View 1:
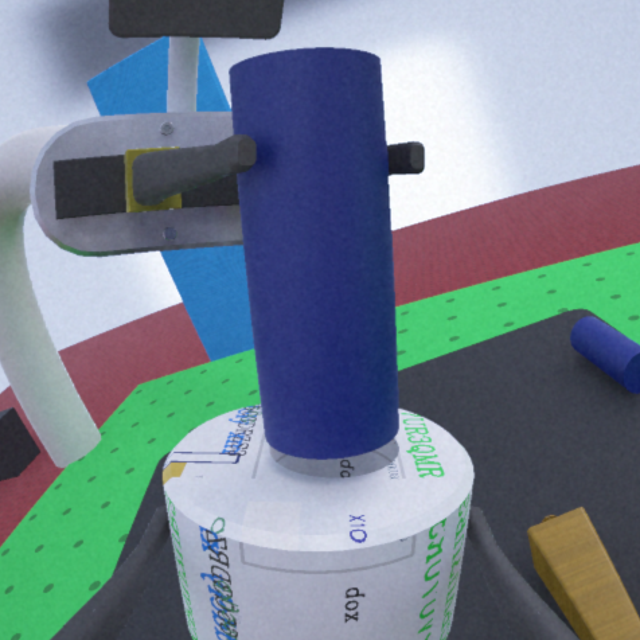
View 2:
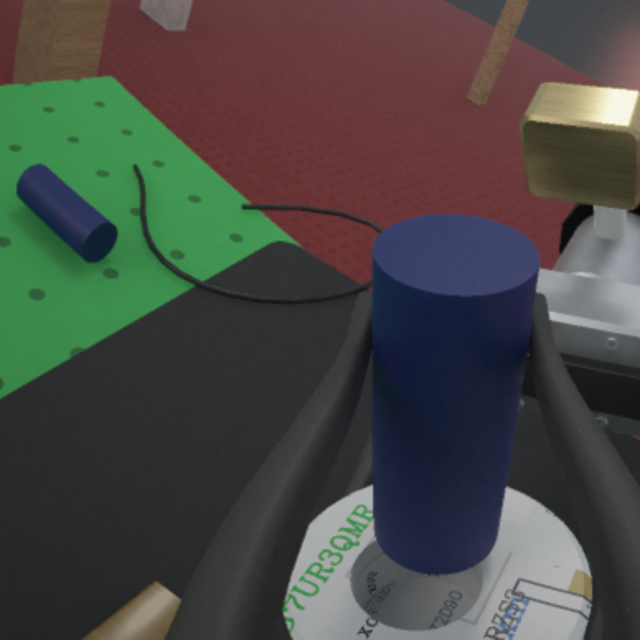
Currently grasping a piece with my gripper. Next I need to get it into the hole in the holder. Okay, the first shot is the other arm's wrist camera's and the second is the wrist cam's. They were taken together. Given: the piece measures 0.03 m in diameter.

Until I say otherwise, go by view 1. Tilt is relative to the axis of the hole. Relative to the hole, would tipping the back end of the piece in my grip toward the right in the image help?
Yes

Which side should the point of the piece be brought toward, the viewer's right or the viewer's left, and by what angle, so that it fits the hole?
The viewer's left, 4°

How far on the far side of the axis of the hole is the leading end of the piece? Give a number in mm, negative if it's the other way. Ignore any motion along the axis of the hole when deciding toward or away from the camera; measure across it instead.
-10

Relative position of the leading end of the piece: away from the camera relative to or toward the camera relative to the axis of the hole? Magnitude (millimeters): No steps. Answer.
10 mm toward
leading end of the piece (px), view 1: (331, 428)
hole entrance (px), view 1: (334, 446)
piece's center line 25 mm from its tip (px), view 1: (323, 318)
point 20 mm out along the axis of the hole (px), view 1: (334, 368)
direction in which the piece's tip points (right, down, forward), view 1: [0.07, 0.93, 0.35]
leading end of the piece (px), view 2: (436, 526)
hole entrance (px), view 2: (416, 577)
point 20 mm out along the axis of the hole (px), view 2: (413, 527)
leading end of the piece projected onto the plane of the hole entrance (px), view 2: (436, 549)
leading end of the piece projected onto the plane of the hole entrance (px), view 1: (331, 465)

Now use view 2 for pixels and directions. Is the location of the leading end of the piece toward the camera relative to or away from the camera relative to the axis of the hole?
away

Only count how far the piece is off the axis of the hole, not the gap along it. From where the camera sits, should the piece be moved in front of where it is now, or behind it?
in front

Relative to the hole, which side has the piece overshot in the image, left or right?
Right

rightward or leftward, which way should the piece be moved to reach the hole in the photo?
leftward
